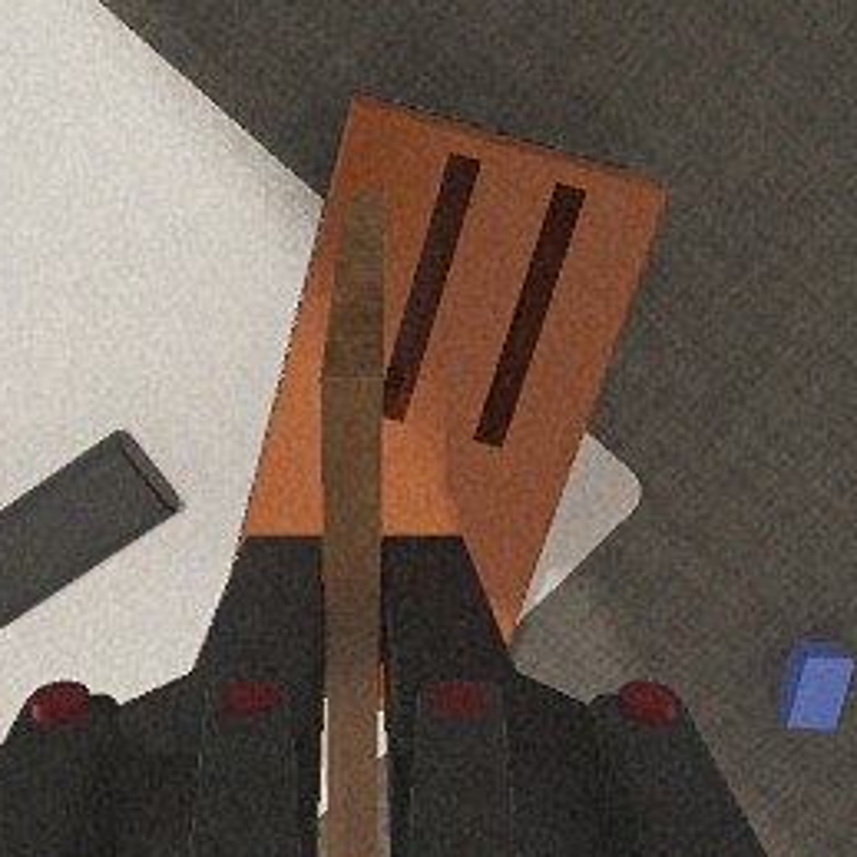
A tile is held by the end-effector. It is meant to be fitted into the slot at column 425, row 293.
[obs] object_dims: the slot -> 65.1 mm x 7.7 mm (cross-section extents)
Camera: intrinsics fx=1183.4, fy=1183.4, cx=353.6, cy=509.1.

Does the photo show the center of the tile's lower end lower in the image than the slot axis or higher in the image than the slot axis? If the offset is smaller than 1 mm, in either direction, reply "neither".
Higher

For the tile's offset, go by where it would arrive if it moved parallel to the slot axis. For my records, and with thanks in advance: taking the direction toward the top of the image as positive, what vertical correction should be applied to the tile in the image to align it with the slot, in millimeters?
-2.8 mm

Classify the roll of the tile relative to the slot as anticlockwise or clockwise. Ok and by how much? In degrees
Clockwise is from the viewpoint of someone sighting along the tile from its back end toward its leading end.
Anticlockwise, 15.1°

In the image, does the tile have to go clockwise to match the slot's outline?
Yes.

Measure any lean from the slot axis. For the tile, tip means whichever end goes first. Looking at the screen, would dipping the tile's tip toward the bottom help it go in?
Yes

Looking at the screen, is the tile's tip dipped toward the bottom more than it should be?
No

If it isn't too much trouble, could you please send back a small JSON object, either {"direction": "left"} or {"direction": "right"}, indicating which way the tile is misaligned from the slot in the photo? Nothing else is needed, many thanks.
{"direction": "left"}

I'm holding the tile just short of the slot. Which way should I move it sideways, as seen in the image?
Right.

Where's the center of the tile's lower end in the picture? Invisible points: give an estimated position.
[365, 383]

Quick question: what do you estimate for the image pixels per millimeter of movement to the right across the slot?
4.2

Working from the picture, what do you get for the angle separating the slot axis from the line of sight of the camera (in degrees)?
11.4°

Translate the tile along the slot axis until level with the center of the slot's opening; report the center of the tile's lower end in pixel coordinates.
[363, 281]
